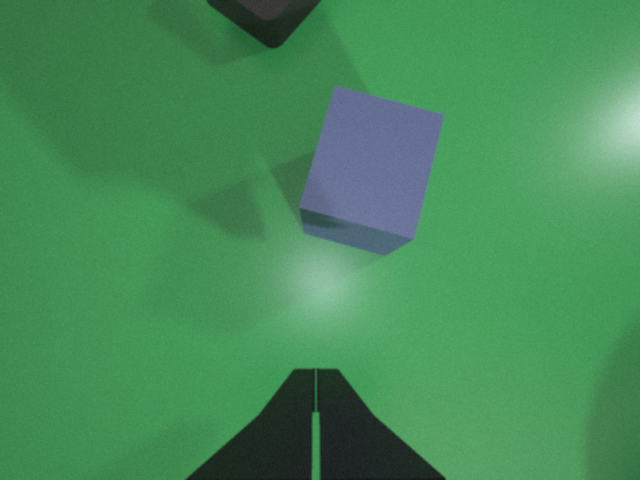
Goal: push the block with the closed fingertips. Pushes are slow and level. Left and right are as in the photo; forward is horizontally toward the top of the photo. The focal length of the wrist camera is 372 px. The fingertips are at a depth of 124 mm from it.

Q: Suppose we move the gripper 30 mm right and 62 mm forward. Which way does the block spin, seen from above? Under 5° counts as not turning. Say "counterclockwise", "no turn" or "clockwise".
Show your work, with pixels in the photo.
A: The push goes from (316, 372) to (398, 192).
In the photo, it goes mostly up.
The center of mass is at (363, 182). Projected to the push's height, it's at (367, 174).
The push's line passes right of the center of mass.
Pushing up, right of the center of mass, turns it counterclockwise.
Answer: counterclockwise

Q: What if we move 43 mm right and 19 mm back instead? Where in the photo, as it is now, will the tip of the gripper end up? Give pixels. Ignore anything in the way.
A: (448, 434)

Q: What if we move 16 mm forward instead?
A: (316, 323)
